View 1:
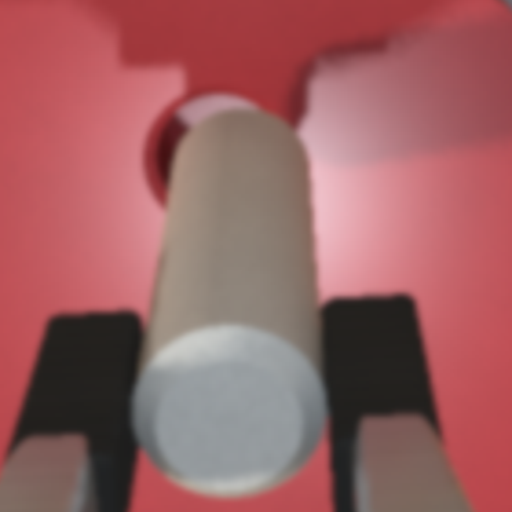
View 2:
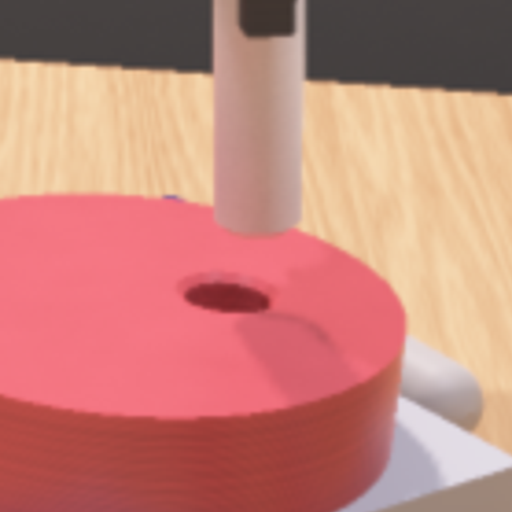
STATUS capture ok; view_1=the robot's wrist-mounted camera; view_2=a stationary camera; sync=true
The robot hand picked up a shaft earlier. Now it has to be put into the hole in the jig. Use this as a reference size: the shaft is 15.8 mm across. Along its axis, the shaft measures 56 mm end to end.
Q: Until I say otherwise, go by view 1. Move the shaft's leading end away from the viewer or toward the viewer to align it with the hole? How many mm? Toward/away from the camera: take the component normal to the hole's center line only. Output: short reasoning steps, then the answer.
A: View 1: leading end at [242, 165], hole at [219, 160]
View 2: leading end at [257, 227], hole at [228, 292]
Let g be the gap along the axis, d the offset away from view 1's camera, and s the offset to the right in view 1
s ≈ 2.9 mm
In view 1 it looks 0.2 mm out along the axis: 0.29 g + 0.96 d - 0.03 s = 0.2
In view 2 it looks 12.0 mm out along the axis: 0.92 g - 0.01 d - 0.39 s = 12.0
Solving: g = 14.2 mm, d = -4.0 mm
Final answer: Away, 4.0 mm
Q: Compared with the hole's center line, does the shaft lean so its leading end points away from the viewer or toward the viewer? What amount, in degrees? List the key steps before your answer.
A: If it were straight, the shaft would be seen about 17° from end-on
It's seen about 22° from end-on
Its tail end leans 22 - 17 = 5° away from the viewer, so its leading end points toward the viewer
Final answer: Toward, 5 degrees
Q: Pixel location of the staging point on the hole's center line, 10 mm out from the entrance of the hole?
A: [215, 184]
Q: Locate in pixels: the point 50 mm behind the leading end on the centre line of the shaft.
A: [231, 389]
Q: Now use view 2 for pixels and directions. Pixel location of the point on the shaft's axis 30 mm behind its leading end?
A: [258, 67]
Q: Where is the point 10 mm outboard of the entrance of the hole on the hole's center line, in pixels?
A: [233, 241]
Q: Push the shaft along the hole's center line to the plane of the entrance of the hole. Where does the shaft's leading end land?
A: [249, 300]
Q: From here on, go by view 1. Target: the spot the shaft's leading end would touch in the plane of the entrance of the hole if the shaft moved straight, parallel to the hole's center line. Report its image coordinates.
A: [245, 133]
